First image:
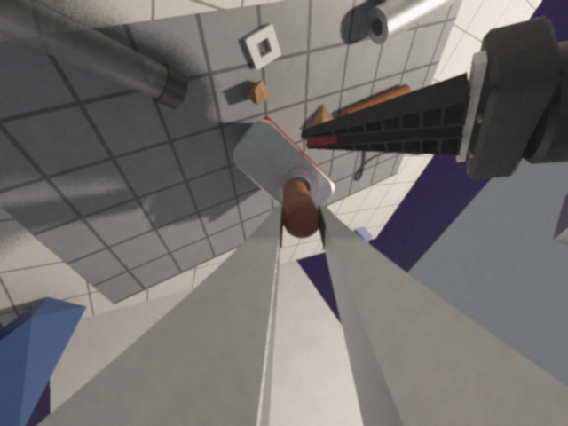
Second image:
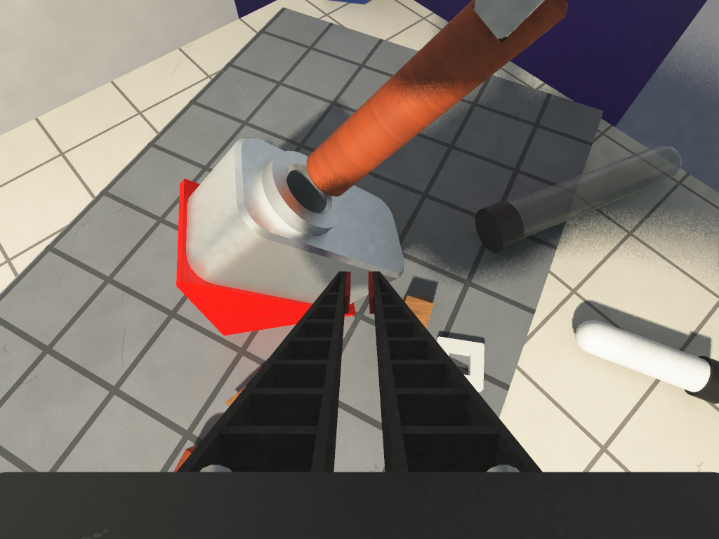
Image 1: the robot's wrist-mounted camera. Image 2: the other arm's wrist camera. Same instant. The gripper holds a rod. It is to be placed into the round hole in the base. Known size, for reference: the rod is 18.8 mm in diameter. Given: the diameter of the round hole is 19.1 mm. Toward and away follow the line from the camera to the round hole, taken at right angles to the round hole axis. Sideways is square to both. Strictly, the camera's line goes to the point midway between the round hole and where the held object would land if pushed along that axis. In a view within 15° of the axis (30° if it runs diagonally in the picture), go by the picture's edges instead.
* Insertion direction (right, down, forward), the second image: [-0.69, 0.43, 0.58]
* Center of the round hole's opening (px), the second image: (310, 188)
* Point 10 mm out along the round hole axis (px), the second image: (326, 174)
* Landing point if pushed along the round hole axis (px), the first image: (294, 189)
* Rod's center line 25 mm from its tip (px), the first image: (295, 196)
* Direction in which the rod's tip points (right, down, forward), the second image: [-0.68, 0.41, 0.61]
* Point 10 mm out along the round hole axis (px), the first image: (299, 190)
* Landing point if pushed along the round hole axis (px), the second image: (314, 185)
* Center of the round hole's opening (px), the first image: (298, 188)
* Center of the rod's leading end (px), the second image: (323, 177)
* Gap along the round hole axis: 5.3 mm
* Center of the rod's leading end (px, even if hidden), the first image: (294, 190)
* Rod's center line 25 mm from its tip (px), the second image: (368, 137)
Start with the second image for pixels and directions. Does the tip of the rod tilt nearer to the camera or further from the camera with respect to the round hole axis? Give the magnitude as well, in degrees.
2° further
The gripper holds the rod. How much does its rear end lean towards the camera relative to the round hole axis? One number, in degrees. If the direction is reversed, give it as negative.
2
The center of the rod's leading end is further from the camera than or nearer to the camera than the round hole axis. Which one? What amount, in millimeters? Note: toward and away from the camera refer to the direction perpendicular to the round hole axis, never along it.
4.0 mm further
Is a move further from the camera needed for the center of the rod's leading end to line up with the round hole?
No
